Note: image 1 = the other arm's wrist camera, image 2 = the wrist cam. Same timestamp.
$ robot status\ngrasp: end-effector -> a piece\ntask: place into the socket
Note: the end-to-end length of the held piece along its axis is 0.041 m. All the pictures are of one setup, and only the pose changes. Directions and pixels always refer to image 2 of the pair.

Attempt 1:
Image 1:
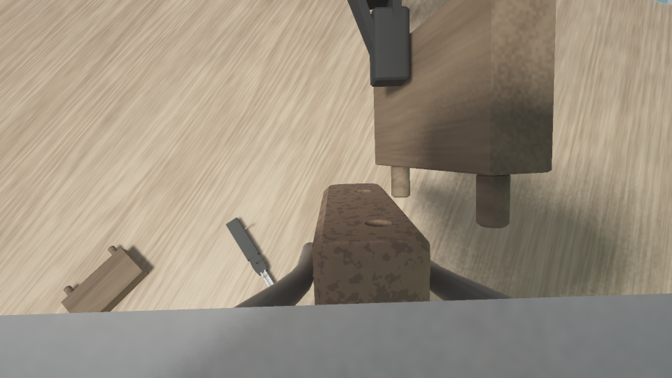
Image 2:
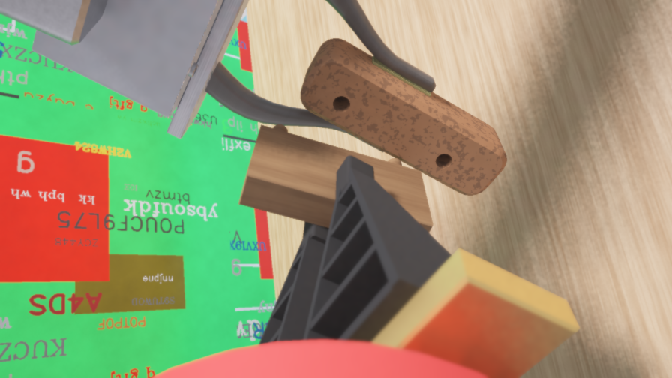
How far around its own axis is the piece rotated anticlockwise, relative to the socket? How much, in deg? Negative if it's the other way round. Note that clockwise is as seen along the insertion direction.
11.6
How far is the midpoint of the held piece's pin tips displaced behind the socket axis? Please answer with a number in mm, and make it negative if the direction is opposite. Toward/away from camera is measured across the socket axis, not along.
5
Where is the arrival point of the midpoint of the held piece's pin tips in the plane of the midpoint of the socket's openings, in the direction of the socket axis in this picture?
(338, 145)
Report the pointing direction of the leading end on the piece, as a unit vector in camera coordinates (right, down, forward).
[0.01, -0.56, 0.83]

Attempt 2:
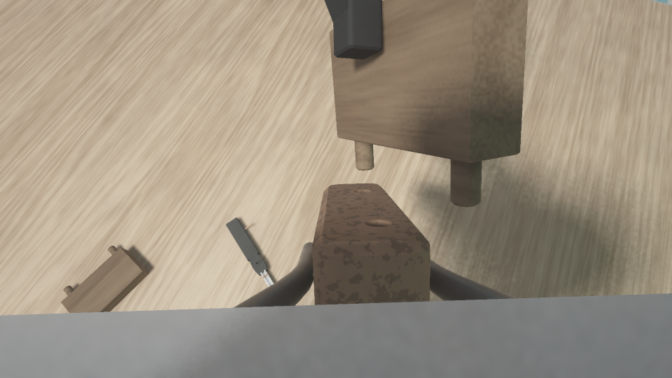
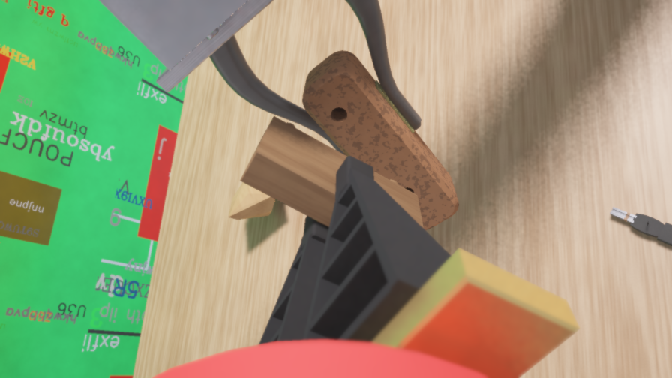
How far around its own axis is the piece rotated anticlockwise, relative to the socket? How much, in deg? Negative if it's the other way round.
21.7
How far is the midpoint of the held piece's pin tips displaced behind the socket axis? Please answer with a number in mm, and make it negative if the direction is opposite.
-4
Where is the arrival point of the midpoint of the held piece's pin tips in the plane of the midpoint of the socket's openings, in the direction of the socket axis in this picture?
(341, 148)
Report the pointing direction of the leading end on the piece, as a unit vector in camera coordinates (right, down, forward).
[0.05, -0.45, 0.89]

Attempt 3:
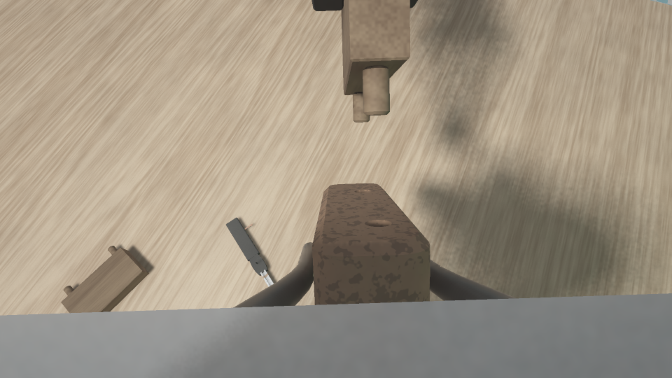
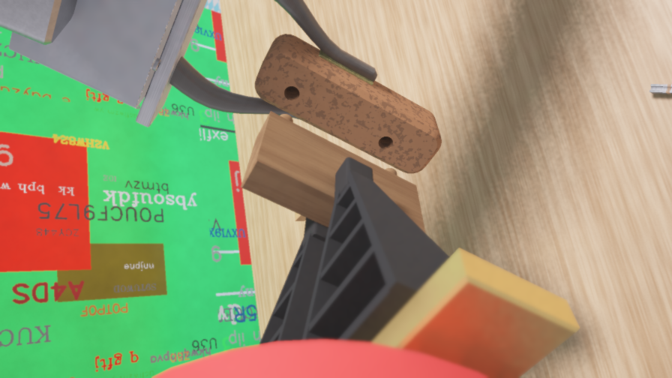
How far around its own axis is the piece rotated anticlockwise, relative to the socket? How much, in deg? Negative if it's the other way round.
0.0
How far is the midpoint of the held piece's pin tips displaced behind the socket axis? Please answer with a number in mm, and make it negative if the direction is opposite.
0
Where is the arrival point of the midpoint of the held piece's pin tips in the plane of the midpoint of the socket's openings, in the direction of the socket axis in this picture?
(340, 118)
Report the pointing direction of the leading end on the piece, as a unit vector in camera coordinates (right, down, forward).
[0.02, -0.56, 0.83]
